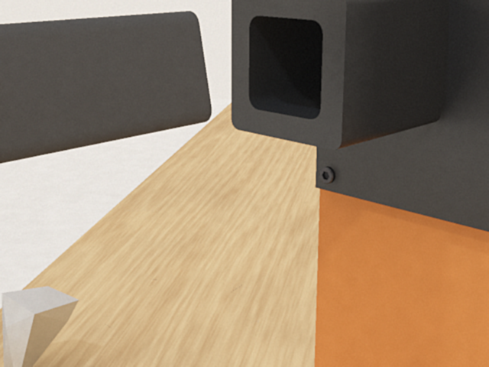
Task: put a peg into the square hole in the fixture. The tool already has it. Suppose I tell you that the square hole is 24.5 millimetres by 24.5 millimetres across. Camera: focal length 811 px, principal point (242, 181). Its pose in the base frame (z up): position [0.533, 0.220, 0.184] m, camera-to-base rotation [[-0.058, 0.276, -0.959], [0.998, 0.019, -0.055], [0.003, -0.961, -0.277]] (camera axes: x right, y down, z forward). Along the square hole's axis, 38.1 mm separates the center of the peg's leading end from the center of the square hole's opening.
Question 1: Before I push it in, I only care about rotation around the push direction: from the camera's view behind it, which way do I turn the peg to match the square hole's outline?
Clockwise

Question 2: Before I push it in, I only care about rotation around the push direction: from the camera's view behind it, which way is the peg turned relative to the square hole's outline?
Counterclockwise

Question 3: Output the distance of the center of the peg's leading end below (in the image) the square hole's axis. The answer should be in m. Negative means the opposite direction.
-0.0028

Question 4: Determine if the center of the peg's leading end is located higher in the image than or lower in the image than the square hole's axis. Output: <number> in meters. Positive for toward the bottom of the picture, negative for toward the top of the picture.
-0.0028

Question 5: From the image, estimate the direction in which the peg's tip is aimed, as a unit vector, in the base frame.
[-0.76, 0.65, 0.00]

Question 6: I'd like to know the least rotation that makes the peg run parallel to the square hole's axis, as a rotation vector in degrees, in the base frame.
[0, 0, 0]

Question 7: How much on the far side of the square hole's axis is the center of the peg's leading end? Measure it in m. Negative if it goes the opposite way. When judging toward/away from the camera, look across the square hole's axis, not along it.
-0.0005

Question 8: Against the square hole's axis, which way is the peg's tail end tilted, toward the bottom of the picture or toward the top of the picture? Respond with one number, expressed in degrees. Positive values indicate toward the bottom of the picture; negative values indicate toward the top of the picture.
0

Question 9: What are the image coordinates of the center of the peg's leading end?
(169, 71)

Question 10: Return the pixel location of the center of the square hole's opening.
(284, 66)

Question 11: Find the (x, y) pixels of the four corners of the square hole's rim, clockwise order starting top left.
(249, 14), (323, 20), (320, 121), (248, 108)

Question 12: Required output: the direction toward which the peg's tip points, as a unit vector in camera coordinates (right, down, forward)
[0.69, -0.20, 0.69]

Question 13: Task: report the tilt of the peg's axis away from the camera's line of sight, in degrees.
50

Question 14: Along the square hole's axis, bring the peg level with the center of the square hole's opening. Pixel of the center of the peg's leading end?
(284, 55)
